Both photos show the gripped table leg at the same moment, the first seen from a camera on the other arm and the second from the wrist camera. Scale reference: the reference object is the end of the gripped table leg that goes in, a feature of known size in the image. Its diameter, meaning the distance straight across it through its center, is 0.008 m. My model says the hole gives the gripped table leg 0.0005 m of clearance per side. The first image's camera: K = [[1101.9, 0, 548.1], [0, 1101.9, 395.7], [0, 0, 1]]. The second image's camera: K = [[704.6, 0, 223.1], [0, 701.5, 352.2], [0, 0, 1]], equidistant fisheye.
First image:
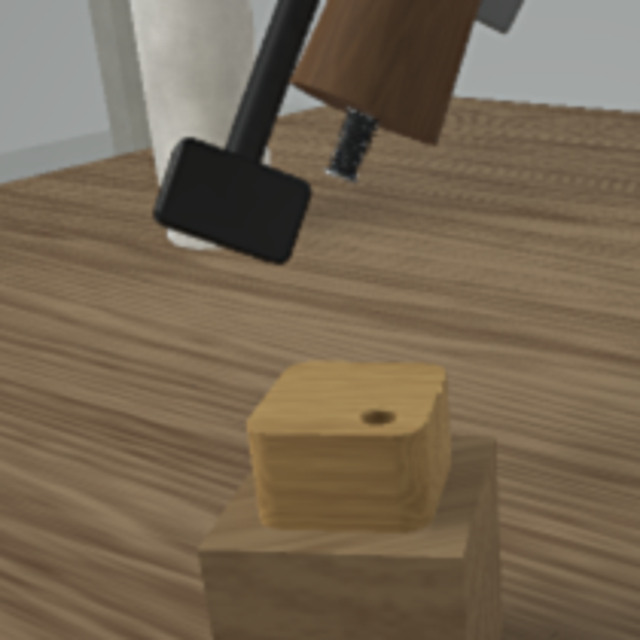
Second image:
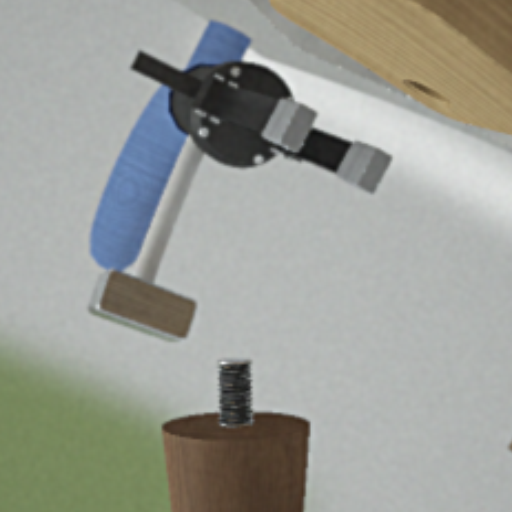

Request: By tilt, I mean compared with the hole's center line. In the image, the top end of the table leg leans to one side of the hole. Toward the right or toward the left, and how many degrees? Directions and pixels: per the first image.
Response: Toward the right, 26°
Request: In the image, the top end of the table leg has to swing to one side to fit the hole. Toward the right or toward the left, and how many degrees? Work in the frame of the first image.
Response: Toward the left, 26°
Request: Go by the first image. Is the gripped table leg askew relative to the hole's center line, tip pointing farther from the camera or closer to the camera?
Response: Closer
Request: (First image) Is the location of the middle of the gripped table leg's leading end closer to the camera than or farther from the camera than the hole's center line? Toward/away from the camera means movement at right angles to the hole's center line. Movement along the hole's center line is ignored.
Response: Closer
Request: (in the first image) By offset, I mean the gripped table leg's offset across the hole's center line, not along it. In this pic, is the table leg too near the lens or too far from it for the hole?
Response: Too near
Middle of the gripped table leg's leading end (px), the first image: (340, 178)
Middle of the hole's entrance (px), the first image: (379, 416)
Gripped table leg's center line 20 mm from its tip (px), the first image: (374, 88)
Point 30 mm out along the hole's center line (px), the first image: (370, 304)
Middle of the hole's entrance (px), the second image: (428, 93)
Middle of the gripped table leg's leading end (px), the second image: (234, 360)
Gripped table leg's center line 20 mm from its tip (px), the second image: (236, 449)
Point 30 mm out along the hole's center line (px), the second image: (353, 237)
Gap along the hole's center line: 65.6 mm
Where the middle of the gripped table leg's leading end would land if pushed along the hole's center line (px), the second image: (375, 86)
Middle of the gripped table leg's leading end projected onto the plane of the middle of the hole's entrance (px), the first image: (366, 454)
